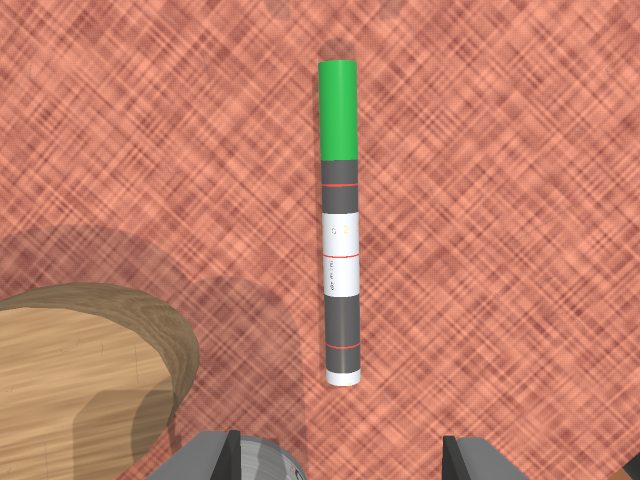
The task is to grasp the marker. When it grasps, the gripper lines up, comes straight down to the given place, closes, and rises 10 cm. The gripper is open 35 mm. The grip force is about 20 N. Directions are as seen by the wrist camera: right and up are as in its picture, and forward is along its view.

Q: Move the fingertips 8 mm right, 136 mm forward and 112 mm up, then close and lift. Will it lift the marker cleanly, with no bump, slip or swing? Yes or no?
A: Yes

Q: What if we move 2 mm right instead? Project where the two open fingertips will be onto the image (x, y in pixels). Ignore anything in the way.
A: (250, 463) and (450, 469)

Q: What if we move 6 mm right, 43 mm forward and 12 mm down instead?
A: (287, 442) and (426, 446)

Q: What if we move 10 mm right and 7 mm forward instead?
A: (300, 448) and (486, 453)
